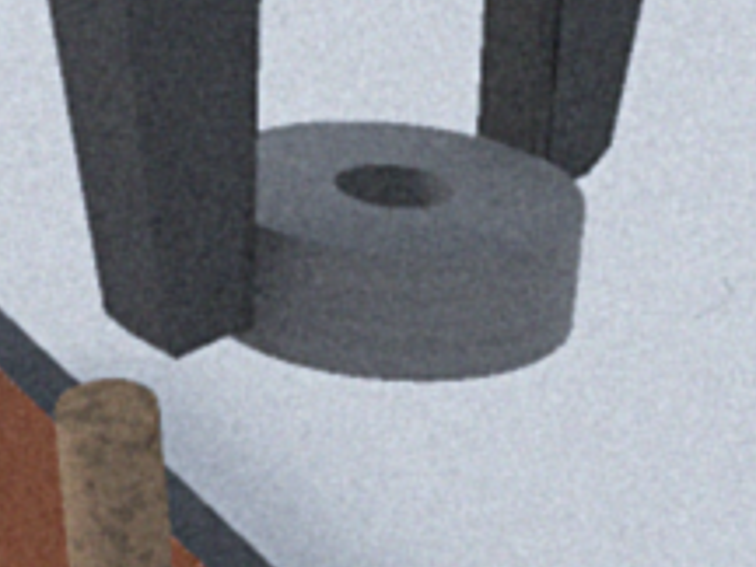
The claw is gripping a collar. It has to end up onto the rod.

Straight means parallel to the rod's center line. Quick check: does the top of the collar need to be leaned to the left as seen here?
Yes.
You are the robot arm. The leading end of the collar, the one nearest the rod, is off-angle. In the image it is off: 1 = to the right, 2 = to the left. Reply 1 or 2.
2
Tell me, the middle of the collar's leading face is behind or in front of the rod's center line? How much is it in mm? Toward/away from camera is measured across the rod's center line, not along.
4 mm behind
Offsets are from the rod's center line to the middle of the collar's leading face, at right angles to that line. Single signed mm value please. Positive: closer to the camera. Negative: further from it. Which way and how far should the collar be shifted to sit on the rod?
4
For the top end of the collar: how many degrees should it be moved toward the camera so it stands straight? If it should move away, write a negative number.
+12°
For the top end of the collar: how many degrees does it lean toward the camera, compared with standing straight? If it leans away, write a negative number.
-12°
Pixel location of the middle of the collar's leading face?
(383, 309)
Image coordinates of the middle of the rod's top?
(107, 407)
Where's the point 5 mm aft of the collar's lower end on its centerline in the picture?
(391, 233)
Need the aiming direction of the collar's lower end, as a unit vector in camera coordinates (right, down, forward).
[-0.13, 0.93, 0.35]
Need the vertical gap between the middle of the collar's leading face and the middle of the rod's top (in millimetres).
3
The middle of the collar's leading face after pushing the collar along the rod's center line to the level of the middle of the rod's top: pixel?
(385, 349)
